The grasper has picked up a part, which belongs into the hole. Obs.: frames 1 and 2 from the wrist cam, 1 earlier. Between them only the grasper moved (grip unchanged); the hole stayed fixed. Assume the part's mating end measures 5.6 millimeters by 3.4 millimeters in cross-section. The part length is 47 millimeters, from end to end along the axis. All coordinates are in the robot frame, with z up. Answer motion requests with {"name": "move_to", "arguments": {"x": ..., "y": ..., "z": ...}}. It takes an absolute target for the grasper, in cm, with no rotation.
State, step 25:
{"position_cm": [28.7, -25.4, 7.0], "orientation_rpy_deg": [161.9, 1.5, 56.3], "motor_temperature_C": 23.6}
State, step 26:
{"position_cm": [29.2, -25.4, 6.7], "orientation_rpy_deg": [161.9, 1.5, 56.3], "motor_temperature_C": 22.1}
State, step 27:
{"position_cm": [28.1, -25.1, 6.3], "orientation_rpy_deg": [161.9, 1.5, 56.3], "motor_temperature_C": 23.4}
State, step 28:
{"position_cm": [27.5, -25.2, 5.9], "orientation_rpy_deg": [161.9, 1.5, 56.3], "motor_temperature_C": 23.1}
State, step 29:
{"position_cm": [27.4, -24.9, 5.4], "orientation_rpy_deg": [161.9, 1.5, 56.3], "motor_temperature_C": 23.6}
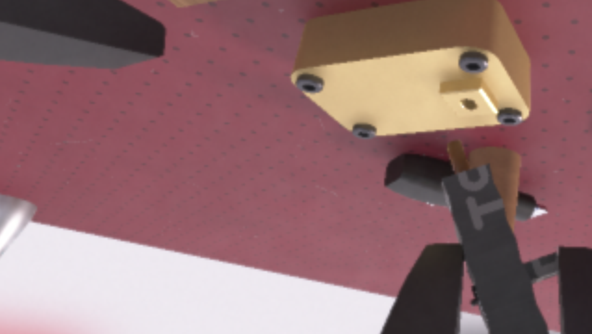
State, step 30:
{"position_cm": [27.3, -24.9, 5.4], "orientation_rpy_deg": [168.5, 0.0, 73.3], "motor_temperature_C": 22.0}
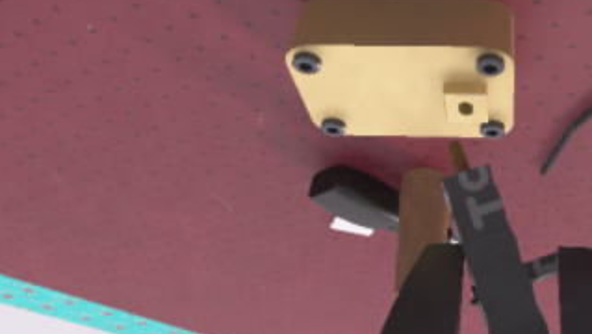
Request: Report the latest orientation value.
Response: [168.5, 0.0, 73.3]
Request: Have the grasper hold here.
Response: {"name": "move_to", "arguments": {"x": 27.3, "y": -24.9, "z": 5.4}}
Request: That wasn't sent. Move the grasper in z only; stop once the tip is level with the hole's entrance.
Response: {"name": "move_to", "arguments": {"x": 27.3, "y": -24.9, "z": 4.2}}
